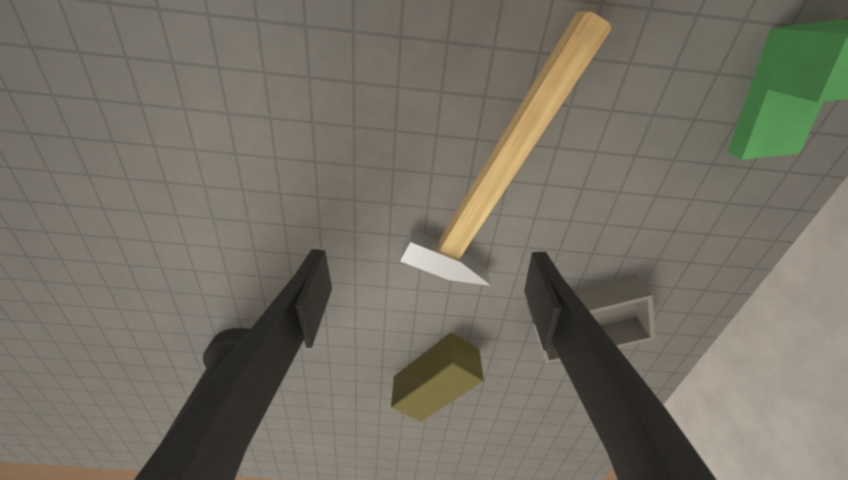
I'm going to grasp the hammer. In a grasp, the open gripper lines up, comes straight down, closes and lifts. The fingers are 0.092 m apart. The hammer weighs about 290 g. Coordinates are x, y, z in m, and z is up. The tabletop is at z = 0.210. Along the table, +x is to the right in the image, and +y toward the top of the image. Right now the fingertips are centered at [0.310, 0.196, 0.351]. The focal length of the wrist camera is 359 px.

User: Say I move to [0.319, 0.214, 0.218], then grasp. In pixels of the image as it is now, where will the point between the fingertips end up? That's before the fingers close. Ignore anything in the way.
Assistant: [440, 140]

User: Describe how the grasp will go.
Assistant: A finger hits the hammer on the way in.

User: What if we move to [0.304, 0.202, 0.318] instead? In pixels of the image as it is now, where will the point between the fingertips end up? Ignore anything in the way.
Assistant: [417, 224]

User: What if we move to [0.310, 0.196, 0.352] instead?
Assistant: [428, 271]

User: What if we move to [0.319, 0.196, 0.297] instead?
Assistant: [443, 213]

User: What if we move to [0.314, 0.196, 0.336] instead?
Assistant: [435, 251]

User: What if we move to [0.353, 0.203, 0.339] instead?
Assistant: [516, 245]

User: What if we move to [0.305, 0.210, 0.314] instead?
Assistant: [419, 206]

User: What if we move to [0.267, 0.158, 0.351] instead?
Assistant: [344, 327]

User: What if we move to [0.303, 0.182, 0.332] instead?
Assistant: [414, 269]
